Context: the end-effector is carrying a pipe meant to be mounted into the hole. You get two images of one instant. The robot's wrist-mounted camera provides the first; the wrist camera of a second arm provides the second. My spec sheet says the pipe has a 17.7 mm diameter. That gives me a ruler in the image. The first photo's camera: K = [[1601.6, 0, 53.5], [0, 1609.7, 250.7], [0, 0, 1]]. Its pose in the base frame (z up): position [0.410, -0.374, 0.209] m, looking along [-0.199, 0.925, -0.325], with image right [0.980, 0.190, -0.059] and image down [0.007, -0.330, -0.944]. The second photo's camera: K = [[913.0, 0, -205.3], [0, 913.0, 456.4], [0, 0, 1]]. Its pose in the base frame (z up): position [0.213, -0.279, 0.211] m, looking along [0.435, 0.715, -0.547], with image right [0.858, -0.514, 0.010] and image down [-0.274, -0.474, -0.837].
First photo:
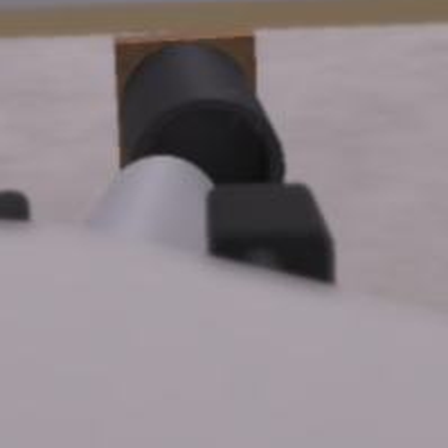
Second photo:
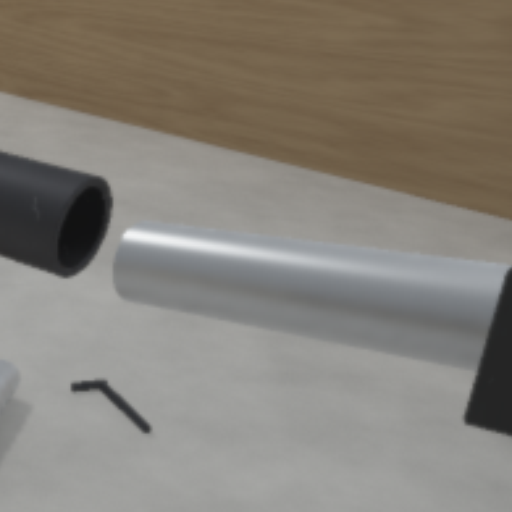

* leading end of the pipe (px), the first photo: [161, 216]
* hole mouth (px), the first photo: [208, 173]
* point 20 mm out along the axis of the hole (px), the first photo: [220, 211]
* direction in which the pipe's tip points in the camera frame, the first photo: [0.12, -0.17, 0.98]
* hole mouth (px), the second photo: [83, 228]
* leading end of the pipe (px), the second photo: [138, 261]
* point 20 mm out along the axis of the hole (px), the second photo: [159, 251]
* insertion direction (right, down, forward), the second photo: [-0.67, -0.41, 0.62]
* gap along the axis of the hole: 19.8 mm
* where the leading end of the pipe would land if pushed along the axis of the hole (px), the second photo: [62, 237]
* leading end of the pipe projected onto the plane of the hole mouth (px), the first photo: [153, 178]

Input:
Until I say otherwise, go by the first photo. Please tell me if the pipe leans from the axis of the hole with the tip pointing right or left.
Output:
right

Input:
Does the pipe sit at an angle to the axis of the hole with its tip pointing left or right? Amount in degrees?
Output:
right, 4°

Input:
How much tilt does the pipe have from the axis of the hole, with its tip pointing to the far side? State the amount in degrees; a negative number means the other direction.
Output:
+11

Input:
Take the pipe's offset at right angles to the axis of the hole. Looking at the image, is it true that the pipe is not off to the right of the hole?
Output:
Yes

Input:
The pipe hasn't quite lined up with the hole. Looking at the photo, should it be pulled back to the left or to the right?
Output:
It should be pulled back to the right.
